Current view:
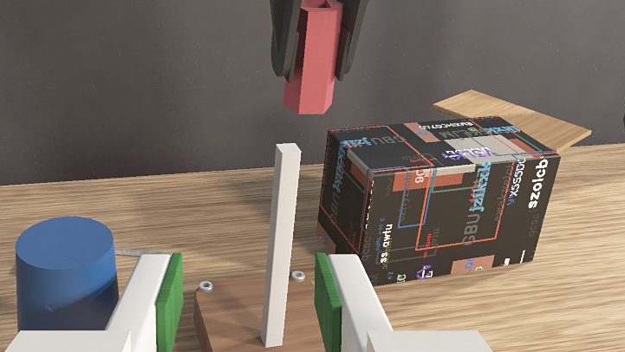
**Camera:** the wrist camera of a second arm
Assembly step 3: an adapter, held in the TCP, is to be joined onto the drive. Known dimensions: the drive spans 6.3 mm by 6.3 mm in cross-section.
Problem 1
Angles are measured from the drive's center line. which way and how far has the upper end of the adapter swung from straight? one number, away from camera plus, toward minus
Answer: -5°
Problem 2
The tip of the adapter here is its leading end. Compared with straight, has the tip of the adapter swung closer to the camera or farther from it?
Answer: farther
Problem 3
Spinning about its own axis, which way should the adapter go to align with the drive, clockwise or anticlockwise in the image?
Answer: It should go anticlockwise.
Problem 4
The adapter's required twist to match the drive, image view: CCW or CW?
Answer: CCW
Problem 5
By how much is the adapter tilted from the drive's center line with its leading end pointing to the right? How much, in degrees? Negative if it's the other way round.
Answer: 0
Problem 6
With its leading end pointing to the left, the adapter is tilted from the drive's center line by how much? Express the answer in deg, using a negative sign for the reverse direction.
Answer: 0
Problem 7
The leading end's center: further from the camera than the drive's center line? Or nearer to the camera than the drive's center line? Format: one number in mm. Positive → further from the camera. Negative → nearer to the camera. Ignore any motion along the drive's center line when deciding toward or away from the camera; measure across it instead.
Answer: 10.0
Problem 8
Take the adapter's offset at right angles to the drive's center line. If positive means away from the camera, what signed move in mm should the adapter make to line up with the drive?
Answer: -10.0 mm
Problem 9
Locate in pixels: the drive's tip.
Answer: [288, 147]
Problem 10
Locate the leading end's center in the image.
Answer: [307, 104]
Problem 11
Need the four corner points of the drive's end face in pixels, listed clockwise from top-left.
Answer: [275, 144], [295, 142], [301, 151], [281, 153]
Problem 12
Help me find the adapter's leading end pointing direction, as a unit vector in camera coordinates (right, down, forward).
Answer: [-0.05, 0.87, 0.50]
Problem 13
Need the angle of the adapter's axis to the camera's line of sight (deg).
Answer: 63 degrees
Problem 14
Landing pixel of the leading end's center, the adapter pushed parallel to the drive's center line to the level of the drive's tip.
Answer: [304, 136]
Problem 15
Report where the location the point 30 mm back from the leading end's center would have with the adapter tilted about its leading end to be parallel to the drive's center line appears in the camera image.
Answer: [316, 11]
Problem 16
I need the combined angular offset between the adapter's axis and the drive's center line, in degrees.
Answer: 5 degrees
